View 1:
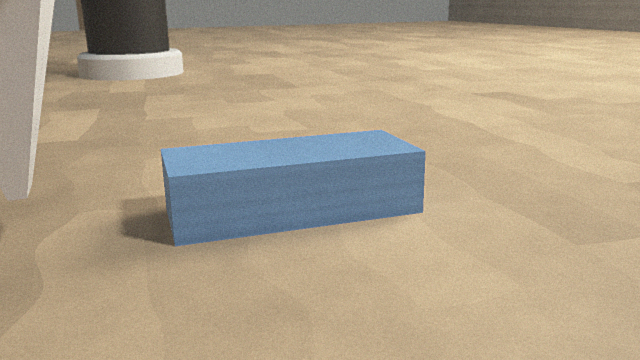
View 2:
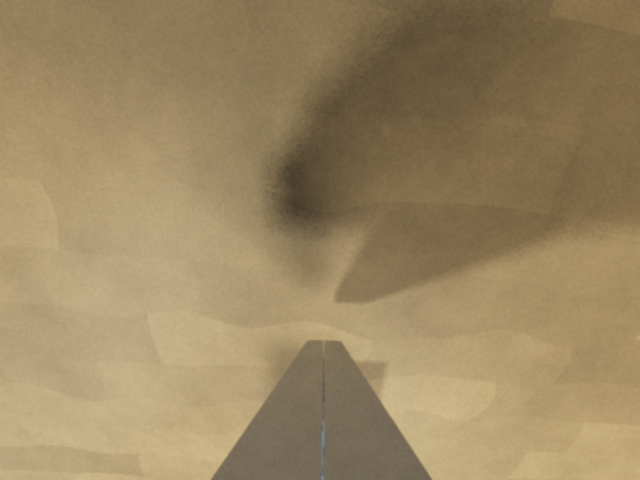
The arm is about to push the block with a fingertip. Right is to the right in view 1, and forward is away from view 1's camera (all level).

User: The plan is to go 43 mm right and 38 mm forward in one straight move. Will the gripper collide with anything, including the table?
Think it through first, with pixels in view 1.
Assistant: Path of the gripper's tip: (20, 195) to (208, 155)
Height above the table: 14 mm to 14 mm
After 38 mm, a finger hits the block at (164, 154).
Answer: Yes
